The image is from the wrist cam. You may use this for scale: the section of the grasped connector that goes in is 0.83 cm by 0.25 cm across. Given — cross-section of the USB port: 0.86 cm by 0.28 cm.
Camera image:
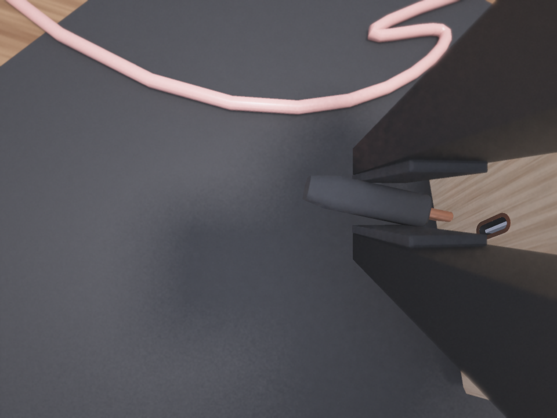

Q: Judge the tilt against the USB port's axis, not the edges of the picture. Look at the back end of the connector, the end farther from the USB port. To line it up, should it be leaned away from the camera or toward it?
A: Toward it

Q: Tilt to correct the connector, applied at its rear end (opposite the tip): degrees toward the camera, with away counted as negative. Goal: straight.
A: 3°

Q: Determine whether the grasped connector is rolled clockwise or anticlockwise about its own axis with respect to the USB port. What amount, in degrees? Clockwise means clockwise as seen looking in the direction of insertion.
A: Clockwise, 22 deg

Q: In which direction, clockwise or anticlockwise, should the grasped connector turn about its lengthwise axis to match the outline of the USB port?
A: Anticlockwise

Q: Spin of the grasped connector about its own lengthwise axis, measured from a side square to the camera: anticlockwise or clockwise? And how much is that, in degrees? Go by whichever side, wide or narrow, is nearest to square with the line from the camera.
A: Anticlockwise, 5 deg

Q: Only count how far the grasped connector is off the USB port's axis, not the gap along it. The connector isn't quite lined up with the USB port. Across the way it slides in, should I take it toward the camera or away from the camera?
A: toward

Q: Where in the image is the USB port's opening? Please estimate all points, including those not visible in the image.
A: (492, 227)

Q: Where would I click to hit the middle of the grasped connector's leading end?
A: (444, 216)

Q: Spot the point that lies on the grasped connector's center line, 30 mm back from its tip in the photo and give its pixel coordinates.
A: (329, 192)

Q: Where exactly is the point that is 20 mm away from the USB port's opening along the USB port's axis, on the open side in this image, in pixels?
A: (412, 221)

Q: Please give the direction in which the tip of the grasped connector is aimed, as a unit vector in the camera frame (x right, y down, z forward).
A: [0.98, 0.20, 0.04]

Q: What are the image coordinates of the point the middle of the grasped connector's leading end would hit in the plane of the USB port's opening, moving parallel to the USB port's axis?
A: (474, 219)
